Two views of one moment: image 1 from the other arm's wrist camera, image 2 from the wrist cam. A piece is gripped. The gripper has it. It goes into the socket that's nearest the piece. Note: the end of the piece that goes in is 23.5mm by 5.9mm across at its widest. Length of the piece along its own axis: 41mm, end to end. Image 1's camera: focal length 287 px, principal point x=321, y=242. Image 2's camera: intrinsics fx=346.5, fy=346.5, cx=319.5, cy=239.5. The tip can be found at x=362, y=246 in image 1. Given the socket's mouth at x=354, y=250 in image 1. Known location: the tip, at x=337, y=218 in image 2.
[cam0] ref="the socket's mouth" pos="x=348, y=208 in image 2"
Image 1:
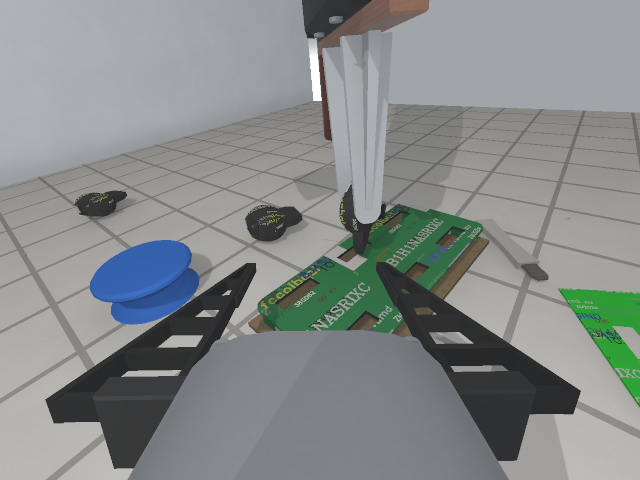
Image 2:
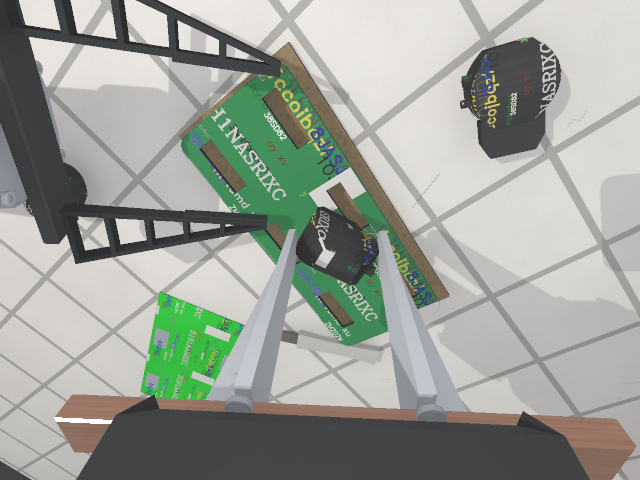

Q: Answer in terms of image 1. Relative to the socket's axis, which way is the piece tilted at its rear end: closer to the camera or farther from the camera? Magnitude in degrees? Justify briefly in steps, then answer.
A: If it were straight, the piece would be seen about 55° from end-on
It's seen about 60° from end-on
Its rear end leans 60 - 55 = 5° farther from the camera, so its tip points closer to the camera
Answer: farther, 5°
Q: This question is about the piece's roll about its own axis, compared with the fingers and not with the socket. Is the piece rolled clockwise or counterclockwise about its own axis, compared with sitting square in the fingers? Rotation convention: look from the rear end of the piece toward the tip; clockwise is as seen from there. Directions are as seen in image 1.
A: clockwise
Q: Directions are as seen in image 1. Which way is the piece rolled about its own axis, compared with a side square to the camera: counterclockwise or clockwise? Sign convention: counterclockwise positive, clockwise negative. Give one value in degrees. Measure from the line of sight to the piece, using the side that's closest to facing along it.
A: -11
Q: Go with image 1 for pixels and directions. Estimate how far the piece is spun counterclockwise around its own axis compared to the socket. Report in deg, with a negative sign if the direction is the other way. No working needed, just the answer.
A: 27
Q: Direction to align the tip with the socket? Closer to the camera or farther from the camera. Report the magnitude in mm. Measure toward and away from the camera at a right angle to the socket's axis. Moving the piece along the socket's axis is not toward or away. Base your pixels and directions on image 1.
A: farther, 3.2 mm
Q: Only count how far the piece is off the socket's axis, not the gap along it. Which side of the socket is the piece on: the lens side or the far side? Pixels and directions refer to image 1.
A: the lens side
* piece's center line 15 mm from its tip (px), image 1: x=361, y=224
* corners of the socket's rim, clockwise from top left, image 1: x=336, y=257, x=362, y=238, x=372, y=243, x=346, y=262
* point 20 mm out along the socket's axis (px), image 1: x=354, y=222
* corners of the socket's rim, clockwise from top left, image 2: x=325, y=190, x=340, y=181, x=369, y=225, x=355, y=232
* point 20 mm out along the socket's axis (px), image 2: x=344, y=226
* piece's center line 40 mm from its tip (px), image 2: x=336, y=264
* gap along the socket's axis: 4.7 mm
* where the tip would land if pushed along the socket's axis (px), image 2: x=338, y=214
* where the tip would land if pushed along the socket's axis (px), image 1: x=362, y=253
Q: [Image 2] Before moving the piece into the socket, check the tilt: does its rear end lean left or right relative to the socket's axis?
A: right
